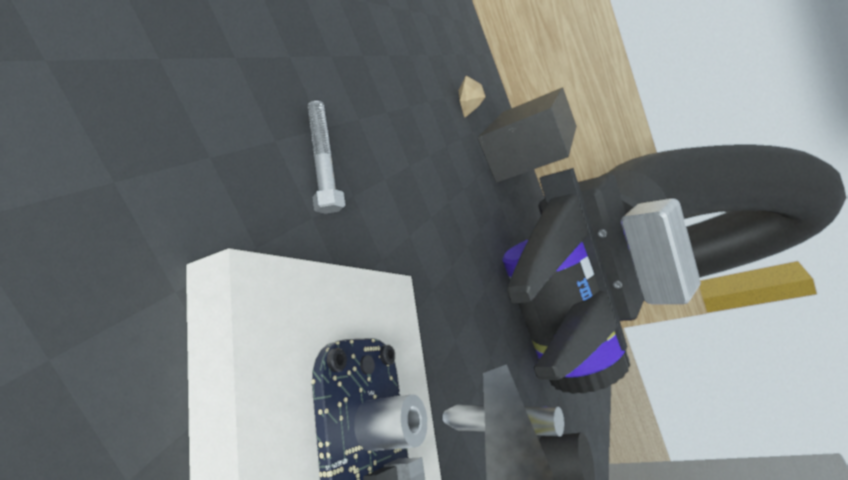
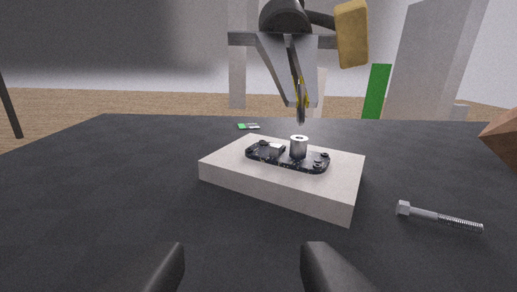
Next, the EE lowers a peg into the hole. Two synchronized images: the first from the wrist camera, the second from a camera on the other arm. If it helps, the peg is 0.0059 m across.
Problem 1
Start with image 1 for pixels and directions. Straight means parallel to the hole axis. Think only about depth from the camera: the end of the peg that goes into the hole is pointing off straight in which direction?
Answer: Away from the camera

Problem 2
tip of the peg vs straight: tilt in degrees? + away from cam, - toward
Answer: +3.3°

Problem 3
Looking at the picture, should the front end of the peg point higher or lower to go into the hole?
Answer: lower

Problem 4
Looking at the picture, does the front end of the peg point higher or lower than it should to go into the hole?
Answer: higher
